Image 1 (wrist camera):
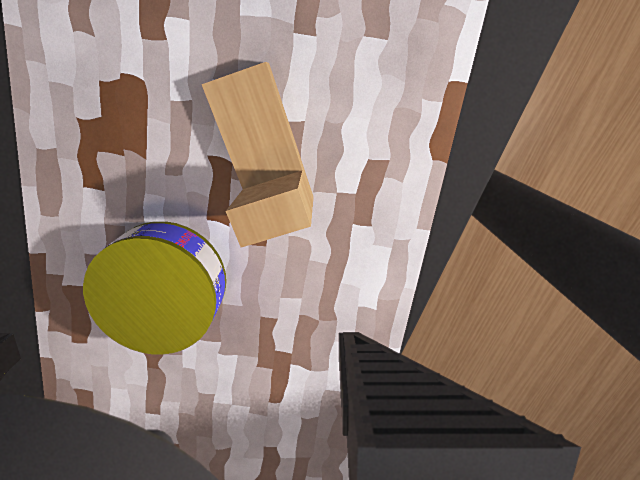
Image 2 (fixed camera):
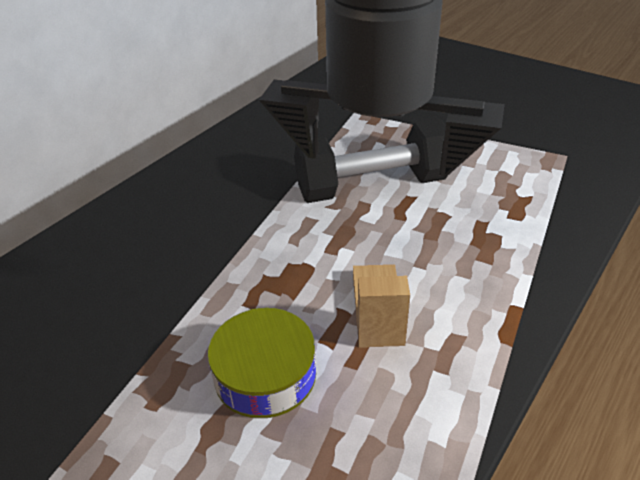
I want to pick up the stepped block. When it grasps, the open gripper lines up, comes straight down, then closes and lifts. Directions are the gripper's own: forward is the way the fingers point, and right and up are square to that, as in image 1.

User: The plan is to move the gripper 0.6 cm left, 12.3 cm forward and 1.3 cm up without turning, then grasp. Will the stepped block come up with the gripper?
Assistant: No
